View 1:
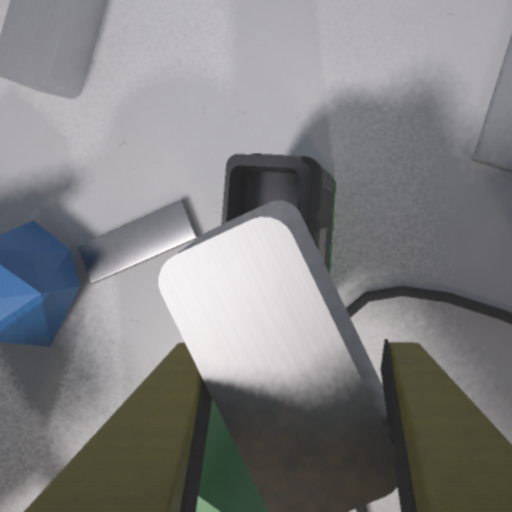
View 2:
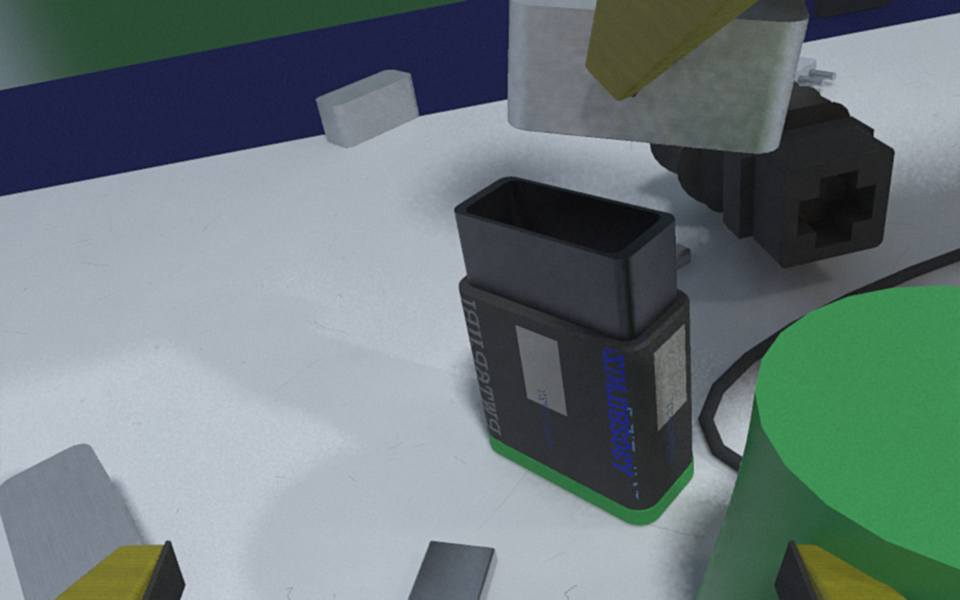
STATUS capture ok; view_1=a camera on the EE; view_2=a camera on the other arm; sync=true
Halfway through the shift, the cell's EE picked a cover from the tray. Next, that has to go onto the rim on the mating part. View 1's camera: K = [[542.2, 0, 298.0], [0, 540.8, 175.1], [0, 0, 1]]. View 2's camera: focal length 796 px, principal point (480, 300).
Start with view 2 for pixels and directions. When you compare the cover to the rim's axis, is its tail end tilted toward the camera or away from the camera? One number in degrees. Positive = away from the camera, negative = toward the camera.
-1
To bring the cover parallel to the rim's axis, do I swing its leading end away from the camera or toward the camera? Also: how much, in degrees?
Toward, 1°
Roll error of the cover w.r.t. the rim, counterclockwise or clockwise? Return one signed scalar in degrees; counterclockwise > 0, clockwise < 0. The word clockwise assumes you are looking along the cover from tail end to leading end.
29
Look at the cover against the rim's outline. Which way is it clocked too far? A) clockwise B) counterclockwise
B
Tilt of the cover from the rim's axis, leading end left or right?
Left
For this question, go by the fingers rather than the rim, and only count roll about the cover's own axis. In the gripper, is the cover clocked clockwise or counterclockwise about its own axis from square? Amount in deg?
Counterclockwise, 25°
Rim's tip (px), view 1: (258, 249)
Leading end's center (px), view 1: (291, 327)
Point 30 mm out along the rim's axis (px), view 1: (219, 260)
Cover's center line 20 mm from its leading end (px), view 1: (280, 375)
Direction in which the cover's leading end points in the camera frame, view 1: [0.07, -0.07, 1.00]
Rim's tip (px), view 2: (558, 213)
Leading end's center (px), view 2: (641, 117)
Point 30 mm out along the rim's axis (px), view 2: (539, 53)
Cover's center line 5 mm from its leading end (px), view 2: (645, 89)
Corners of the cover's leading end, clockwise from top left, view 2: (526, 85), (773, 106), (780, 156), (502, 129)
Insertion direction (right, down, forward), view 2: [0.16, 0.82, 0.54]
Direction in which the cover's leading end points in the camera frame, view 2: [0.00, 0.81, 0.58]
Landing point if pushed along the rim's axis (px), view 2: (645, 201)
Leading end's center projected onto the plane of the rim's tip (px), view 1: (303, 311)
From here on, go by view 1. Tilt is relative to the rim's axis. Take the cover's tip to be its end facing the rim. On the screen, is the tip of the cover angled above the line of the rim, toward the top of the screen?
Yes
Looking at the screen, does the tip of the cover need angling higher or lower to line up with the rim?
Lower
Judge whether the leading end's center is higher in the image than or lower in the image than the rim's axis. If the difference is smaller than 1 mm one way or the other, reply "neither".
Lower
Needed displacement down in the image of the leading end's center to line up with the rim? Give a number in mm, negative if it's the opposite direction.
-13.0
